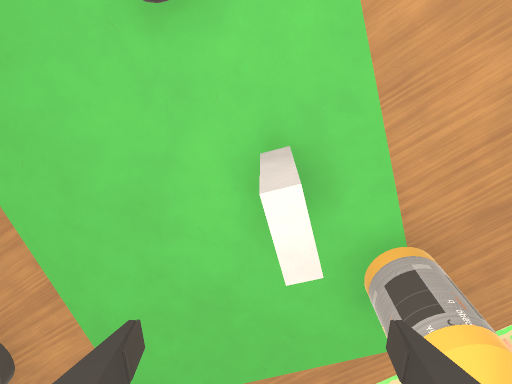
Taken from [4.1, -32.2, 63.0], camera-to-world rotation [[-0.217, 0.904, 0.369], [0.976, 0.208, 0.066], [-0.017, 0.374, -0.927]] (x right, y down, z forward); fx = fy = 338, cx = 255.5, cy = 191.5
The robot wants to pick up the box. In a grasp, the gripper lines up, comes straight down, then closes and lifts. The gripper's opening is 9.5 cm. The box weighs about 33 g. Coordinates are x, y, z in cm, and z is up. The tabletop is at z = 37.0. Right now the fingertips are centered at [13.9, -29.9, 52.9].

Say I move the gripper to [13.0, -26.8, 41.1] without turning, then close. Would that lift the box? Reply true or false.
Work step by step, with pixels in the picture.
Open fingertips: [242, 206] and [376, 205]
Their height above the table: 4.1 cm
Way in: clear.
The fingers overlap it by 4.3 cm from their tips.
Width at the pads: 3.3 cm
Once gripped, the pads press on it head-on.
Weight: about 33 g
Center of mass: [288, 208], 0.1 cm horizontally from the middle of where it's gripped
The pads can hold that.
Answer: true
